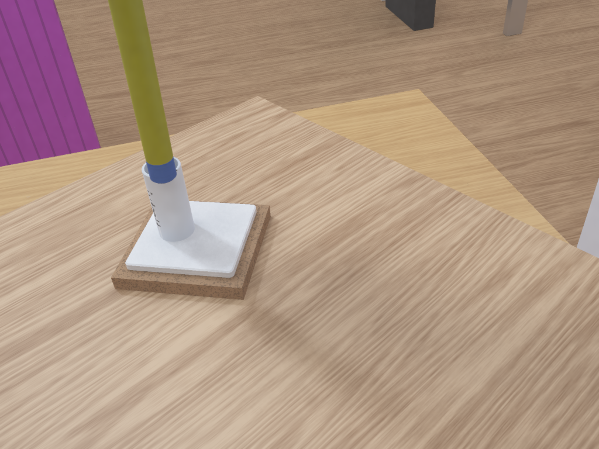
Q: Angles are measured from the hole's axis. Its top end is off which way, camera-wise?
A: Toward the camera.
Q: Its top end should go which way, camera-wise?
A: Away from the camera.
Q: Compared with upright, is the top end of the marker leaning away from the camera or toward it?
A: toward
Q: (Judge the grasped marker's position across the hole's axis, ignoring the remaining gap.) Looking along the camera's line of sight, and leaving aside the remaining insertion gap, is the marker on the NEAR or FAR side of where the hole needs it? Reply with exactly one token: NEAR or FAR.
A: NEAR
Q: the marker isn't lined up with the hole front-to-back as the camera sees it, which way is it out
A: forward, toward the camera
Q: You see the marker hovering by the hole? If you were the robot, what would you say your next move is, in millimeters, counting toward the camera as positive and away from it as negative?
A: -21.9 mm
